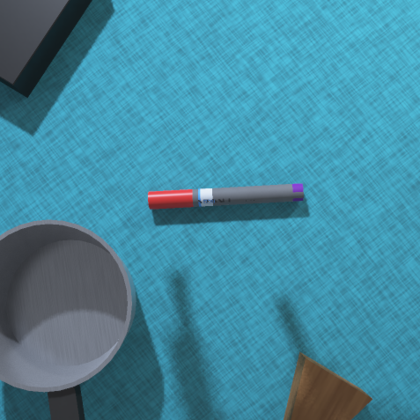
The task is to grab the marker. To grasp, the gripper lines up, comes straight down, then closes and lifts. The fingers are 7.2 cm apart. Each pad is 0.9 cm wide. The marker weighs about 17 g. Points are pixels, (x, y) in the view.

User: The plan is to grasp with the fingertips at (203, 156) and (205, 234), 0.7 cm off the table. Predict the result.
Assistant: It's held firmly, and lifts cleanly.
